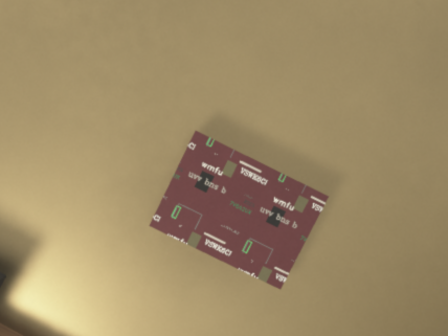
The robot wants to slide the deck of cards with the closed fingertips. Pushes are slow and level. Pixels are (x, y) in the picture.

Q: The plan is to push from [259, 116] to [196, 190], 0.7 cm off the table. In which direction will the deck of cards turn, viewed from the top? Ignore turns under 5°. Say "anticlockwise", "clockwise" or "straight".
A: anticlockwise
